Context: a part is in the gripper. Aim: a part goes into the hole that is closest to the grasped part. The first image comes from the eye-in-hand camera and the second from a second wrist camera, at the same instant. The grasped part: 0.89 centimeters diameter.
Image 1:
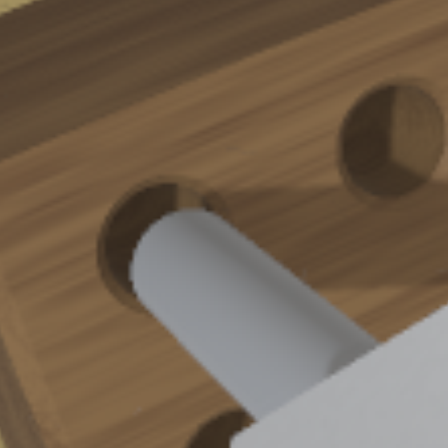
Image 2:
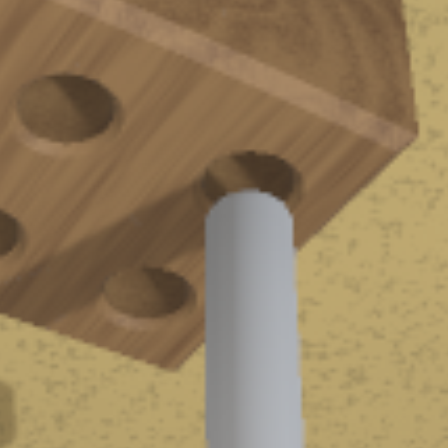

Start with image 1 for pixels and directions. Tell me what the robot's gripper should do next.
It's lined up and straight, so push it straight in.
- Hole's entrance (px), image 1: (166, 246)
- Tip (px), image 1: (182, 261)
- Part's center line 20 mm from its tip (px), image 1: (283, 352)
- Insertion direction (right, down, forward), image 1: [-0.43, -0.40, 0.81]
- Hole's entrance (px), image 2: (248, 190)
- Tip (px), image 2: (248, 217)
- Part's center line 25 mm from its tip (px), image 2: (254, 420)
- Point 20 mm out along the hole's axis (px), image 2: (251, 344)
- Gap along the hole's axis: 3.8 mm
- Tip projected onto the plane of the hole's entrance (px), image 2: (248, 189)
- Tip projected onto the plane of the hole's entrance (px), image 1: (166, 246)
